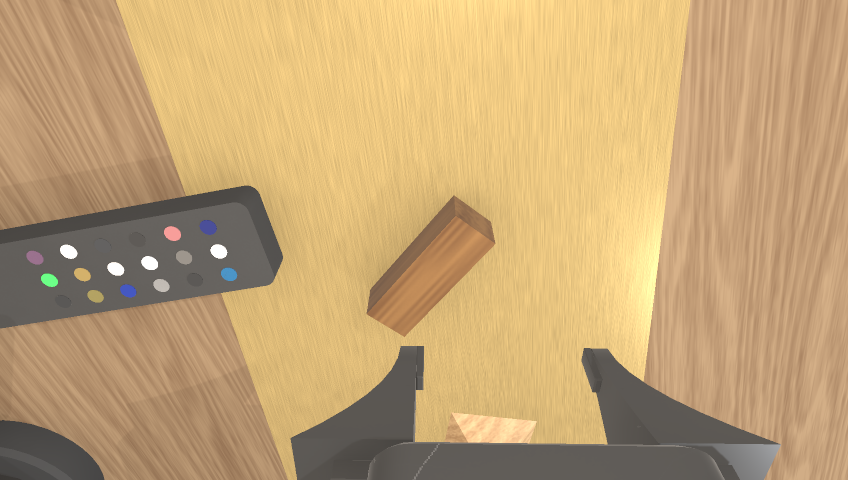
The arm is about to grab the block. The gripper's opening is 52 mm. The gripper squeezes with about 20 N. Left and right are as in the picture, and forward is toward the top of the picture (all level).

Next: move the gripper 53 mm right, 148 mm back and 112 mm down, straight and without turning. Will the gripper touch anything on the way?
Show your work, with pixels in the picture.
Path of the gripper's tip: [503, 352] to [548, 411]
Height above the table: 80 mm to -31 mm
After 139 mm, a finger hits the table at [589, 399].
Answer: Yes
